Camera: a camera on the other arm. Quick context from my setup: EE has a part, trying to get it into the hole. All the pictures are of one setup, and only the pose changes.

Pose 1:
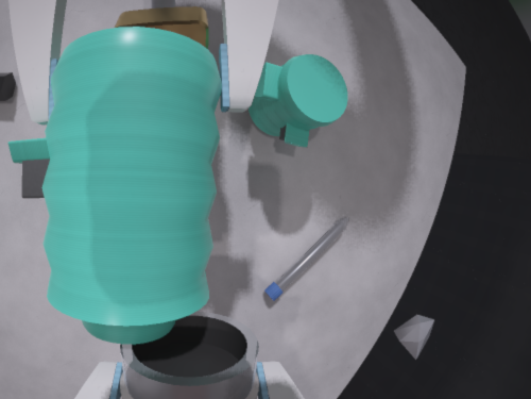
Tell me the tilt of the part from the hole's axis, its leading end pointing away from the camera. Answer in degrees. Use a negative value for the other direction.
-1
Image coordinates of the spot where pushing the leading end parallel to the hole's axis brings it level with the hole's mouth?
(129, 328)
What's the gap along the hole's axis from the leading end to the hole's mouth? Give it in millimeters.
2.2 mm

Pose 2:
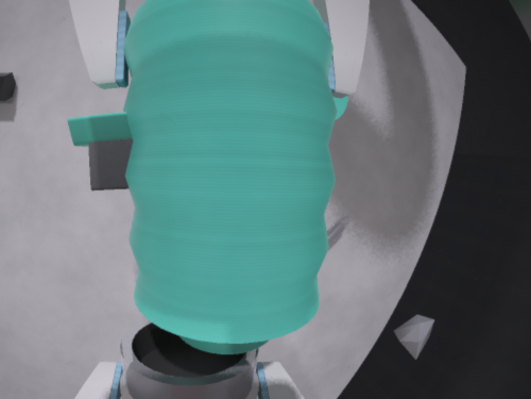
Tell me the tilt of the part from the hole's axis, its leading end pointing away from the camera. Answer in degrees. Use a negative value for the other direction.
5
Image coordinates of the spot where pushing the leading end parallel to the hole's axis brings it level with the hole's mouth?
(224, 341)
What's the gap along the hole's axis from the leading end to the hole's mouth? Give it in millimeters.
5.6 mm

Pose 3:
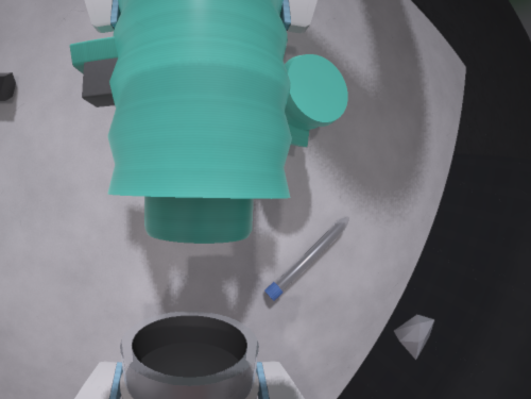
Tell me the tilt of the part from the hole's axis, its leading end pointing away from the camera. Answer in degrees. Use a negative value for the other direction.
0
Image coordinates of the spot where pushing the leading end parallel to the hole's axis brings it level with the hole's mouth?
(197, 330)
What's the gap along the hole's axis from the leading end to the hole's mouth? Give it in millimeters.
27.3 mm

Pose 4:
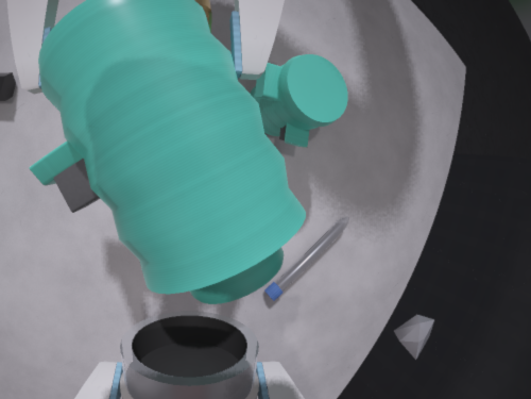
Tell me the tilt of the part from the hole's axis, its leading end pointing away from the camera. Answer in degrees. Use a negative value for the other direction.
6
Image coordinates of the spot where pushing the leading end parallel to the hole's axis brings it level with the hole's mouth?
(234, 328)
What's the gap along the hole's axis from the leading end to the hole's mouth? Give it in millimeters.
16.1 mm

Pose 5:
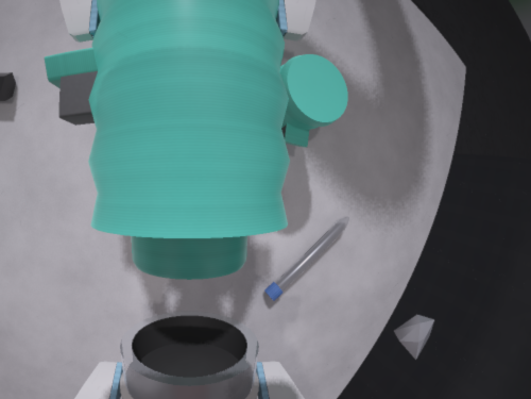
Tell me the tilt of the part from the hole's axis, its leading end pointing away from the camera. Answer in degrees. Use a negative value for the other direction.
0
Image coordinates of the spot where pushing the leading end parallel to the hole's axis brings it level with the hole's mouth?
(189, 341)
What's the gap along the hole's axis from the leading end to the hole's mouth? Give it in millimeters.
21.6 mm
